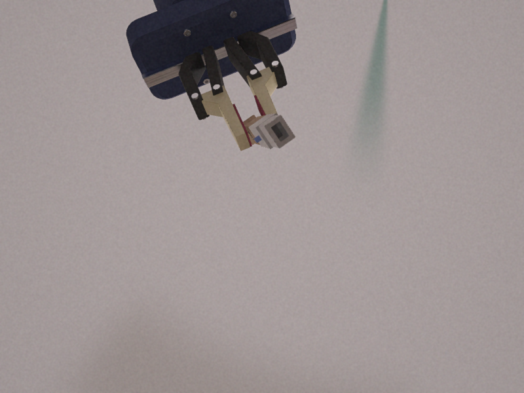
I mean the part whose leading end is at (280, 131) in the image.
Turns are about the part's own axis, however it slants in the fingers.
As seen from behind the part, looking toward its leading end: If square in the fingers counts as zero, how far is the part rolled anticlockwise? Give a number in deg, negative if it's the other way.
-12.5
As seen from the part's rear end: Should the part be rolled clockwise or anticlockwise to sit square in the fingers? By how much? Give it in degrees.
12.5 degrees anticlockwise
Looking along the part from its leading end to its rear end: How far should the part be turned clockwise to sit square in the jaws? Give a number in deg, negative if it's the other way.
12.5
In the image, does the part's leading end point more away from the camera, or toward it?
toward
